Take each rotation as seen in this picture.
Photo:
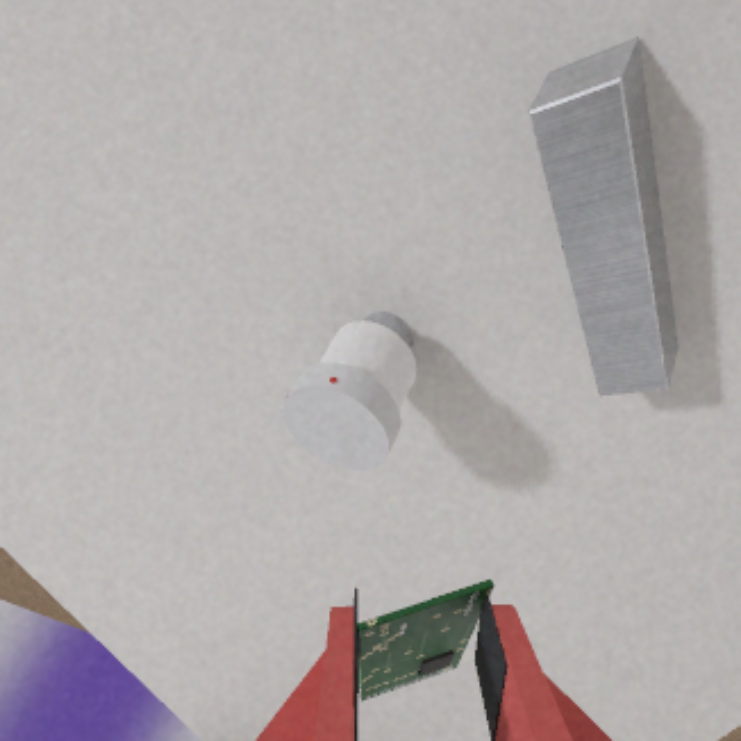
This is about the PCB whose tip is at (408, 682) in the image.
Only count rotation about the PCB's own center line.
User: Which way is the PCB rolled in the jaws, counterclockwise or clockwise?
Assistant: Counterclockwise
